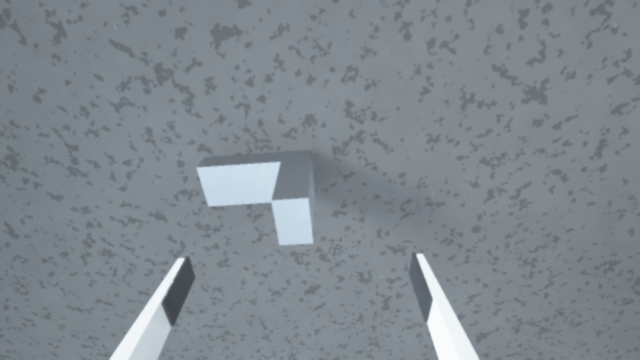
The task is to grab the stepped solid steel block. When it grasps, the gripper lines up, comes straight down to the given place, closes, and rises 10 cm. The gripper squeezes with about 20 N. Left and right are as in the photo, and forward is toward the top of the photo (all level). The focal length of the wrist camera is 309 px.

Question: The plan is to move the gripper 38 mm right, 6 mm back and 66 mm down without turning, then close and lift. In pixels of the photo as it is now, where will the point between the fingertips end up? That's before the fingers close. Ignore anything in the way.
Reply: (367, 194)

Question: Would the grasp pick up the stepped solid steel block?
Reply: No.

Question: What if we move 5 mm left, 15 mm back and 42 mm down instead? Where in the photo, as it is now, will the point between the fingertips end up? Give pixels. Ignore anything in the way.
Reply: (297, 230)

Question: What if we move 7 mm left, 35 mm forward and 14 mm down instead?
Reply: (282, 178)

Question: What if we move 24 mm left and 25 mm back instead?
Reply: (251, 304)

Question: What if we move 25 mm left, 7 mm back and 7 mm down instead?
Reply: (248, 264)
